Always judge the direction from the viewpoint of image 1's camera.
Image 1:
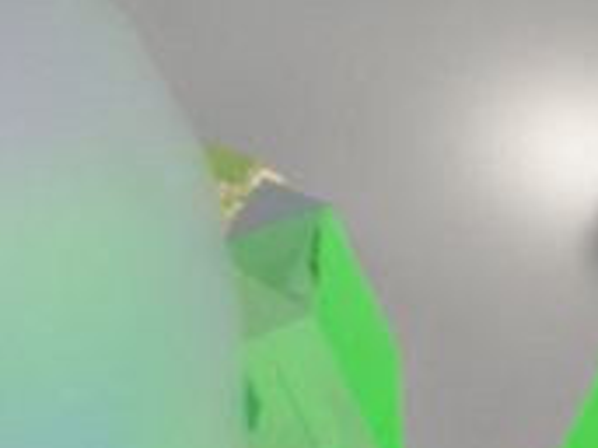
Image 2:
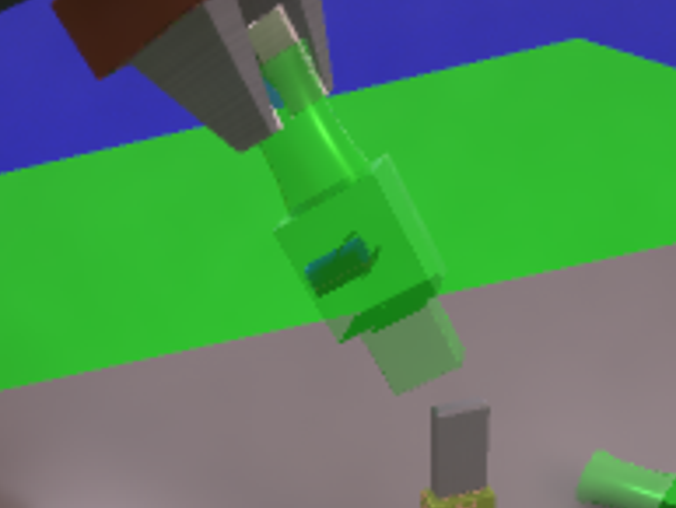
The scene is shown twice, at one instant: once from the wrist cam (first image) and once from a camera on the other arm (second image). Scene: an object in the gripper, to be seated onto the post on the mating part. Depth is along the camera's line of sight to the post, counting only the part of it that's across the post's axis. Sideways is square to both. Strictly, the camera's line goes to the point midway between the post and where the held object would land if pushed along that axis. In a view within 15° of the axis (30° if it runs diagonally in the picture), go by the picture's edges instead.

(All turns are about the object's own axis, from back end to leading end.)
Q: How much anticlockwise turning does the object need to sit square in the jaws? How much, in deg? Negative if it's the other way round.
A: -23.3
